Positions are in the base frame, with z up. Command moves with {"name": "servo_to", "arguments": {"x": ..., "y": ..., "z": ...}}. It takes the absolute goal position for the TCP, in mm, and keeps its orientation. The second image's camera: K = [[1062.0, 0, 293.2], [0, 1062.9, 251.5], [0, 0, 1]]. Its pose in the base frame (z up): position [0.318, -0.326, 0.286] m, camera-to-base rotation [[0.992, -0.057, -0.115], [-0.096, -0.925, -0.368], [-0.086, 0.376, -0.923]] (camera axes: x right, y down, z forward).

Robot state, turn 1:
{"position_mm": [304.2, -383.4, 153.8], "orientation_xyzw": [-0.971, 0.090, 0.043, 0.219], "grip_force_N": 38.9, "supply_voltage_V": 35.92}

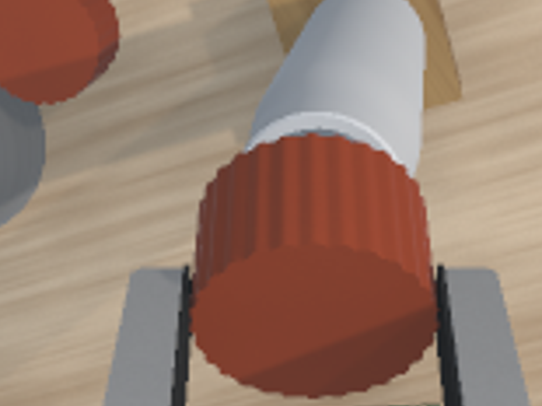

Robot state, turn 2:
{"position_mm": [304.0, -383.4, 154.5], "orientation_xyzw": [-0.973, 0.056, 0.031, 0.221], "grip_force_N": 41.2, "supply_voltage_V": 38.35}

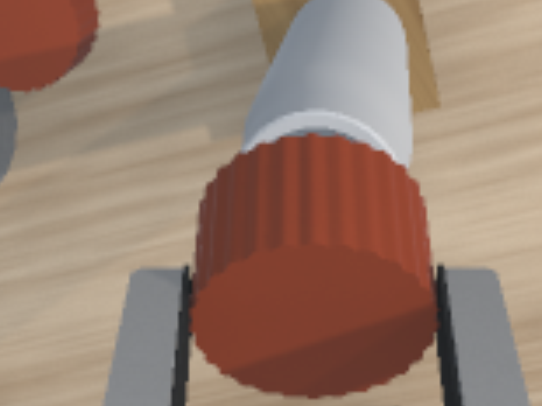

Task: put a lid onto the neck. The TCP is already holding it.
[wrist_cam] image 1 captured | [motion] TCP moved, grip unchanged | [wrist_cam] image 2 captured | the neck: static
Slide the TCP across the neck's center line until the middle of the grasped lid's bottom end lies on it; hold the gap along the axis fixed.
{"name": "servo_to", "arguments": {"x": 304.1, "y": -383.3, "z": 154.5}}
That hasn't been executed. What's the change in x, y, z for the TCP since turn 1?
[-0.2, 0.0, 0.7]
